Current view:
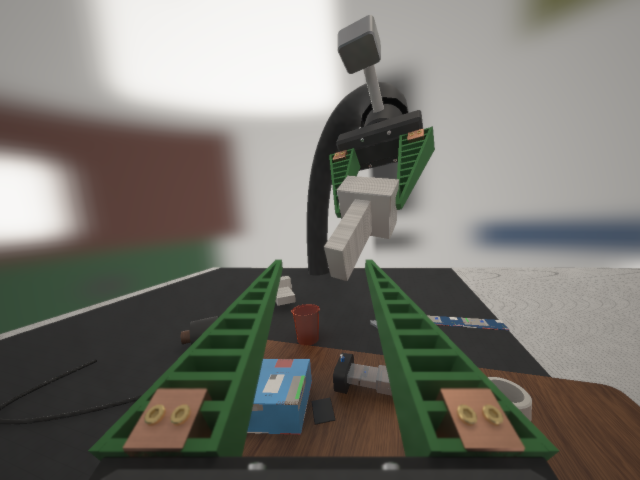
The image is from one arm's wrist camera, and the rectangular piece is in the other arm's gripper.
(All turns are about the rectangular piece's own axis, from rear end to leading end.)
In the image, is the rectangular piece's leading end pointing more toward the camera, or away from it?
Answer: Toward
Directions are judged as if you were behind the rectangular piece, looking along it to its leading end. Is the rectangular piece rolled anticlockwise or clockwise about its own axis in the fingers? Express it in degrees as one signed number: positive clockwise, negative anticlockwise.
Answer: -12
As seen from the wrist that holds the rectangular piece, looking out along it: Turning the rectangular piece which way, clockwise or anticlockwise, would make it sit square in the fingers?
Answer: Clockwise
